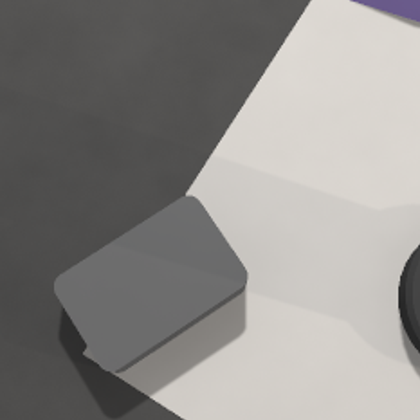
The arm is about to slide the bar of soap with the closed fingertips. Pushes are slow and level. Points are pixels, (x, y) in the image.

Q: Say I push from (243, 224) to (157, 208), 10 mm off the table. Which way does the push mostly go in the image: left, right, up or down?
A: left

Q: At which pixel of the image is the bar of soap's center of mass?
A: (153, 284)

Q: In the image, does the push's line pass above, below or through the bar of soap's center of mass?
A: Above it

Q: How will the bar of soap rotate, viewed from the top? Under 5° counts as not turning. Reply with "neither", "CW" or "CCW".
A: CCW
